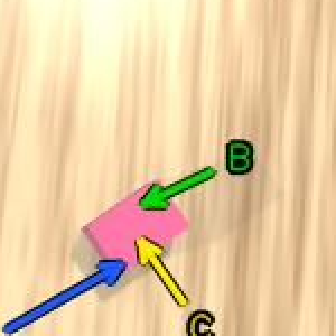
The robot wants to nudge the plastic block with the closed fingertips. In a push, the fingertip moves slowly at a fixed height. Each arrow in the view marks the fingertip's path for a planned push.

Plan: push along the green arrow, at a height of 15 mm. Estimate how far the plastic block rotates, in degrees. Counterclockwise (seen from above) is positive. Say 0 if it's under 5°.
18
